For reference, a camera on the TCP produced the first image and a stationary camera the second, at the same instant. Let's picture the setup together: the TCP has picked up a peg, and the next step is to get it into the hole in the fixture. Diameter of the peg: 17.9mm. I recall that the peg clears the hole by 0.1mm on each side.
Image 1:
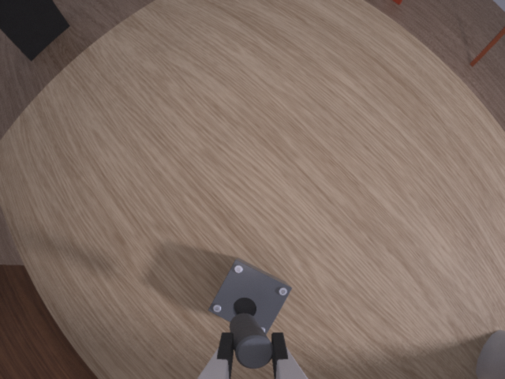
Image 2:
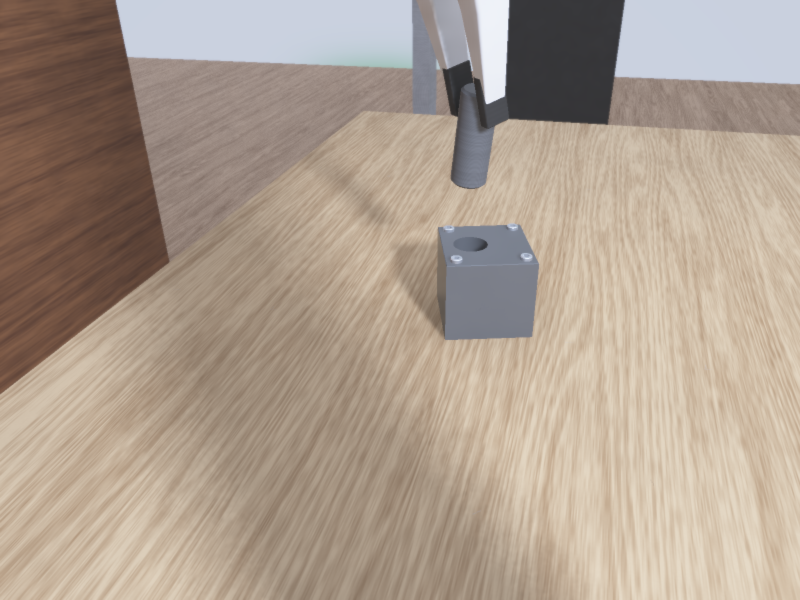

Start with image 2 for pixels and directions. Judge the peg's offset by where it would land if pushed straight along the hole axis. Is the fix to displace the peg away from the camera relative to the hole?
Yes
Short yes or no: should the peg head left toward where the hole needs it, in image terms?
No
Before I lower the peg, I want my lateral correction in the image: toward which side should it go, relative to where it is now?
The right.
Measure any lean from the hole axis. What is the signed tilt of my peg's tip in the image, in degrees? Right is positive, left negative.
-5°
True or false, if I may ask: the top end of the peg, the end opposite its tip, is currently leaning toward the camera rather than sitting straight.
True
